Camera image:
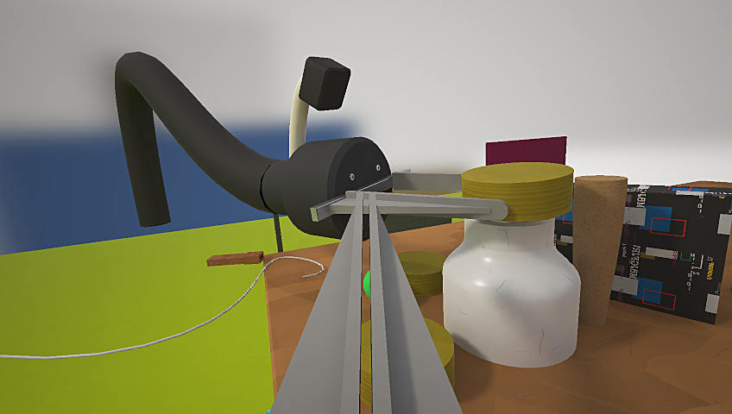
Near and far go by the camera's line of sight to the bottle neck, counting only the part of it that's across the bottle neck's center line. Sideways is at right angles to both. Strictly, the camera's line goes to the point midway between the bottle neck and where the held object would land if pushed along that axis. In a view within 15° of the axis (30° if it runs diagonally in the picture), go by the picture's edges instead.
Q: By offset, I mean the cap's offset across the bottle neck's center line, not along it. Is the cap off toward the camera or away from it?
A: toward
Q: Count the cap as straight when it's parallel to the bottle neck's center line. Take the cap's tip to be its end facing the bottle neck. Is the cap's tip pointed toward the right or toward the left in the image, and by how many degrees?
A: Toward the right, 2°
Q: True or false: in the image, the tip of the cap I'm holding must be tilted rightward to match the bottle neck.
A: False
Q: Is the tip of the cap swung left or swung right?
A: It's swung right.
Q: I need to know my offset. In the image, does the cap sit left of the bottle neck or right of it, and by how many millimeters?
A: Right of it, 3.6 mm
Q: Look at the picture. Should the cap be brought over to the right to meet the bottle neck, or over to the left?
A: left
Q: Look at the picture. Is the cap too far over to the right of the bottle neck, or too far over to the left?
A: right
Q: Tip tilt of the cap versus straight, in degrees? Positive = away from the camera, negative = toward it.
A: +5°
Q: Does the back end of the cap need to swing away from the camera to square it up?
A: Yes
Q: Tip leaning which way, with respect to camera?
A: Away from the camera.
